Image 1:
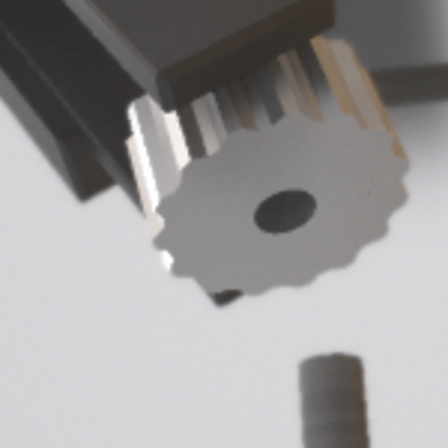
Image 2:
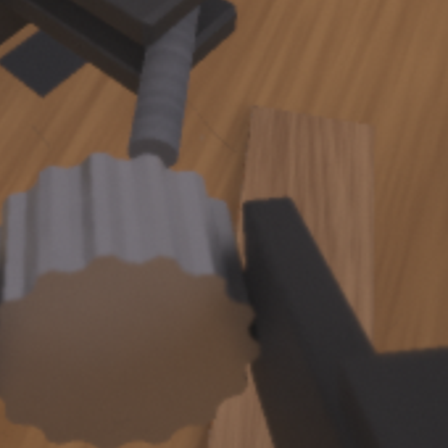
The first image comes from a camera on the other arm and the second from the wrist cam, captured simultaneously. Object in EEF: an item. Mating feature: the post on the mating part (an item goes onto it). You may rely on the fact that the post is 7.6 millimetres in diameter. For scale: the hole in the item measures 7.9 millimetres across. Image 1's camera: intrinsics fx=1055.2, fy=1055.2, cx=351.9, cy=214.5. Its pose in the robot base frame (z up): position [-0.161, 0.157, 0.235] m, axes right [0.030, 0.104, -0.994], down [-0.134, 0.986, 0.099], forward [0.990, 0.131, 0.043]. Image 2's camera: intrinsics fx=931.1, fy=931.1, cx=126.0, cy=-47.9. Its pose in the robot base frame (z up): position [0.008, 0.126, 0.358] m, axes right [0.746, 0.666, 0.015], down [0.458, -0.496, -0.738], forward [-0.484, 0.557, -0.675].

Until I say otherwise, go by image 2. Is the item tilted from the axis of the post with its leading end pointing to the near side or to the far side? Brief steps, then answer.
If it were straight, the item would be seen about 60° from end-on
It's seen about 45° from end-on
Its back end leans 60 - 45 = 15° to the near side, so its leading end points to the far side
Answer: far side
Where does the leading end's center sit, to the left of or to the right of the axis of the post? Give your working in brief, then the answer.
Leading end at x=111, y=250, post at x=152, y=154
Gap along the axis ≈ 18.5 mm
Pushed straight on, it lands at x=133, y=135
Its miss has a component of 22.5 px left
Scale that way ≈ 6.88 px/mm
Offset = 22.5 / 6.88 = 3.3 mm
Answer: left
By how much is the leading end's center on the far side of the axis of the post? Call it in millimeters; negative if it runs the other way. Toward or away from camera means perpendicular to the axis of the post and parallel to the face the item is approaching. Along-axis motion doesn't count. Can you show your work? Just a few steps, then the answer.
Image 2: leading end at x=111, y=250, post at x=152, y=154
Image 1: leading end at x=285, y=212, post at x=330, y=363
Let g be the gap along the axis, d the offset away from image 2's camera, and s the offset to the right in image 2
s ≈ -3.3 mm
In image 2 it looks 12.9 mm out along the axis: 0.81 g + 0.58 d + 0.01 s = 12.9
In image 1 it looks -4.1 mm across the axis (right is positive): 0.99 d + 0.15 s = -4.1
Solving: g = 18.6 mm, d = -3.6 mm
Answer: -3.6
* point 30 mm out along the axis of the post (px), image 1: x=314, y=138
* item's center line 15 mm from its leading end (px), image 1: x=254, y=127
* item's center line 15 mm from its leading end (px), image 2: x=119, y=346
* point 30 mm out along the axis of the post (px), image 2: x=120, y=353
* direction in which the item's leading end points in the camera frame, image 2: [-0.07, -0.46, 0.88]
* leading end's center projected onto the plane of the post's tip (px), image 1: x=293, y=359
